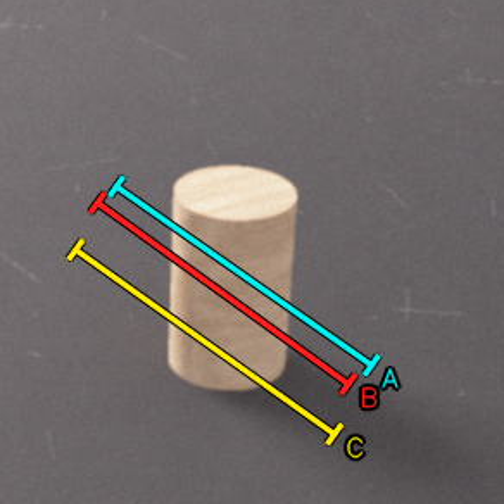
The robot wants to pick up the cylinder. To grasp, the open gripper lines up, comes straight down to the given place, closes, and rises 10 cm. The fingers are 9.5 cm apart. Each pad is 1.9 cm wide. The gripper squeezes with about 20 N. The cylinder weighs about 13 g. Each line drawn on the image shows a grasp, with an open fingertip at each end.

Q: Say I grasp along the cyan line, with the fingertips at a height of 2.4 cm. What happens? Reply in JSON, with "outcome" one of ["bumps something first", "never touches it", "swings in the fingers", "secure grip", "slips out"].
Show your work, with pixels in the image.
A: Open fingertips: (116, 186) and (371, 365)
Way in: clear.
The fingers overlap it by 1.7 cm from their tips.
Width at the pads: 2.5 cm
Once gripped, the pads press on it head-on.
Weight: about 13 g
Center of mass: (231, 278), 0.1 cm horizontally from the middle of where it's gripped
The pads can hold that.
Answer: {"outcome": "secure grip"}
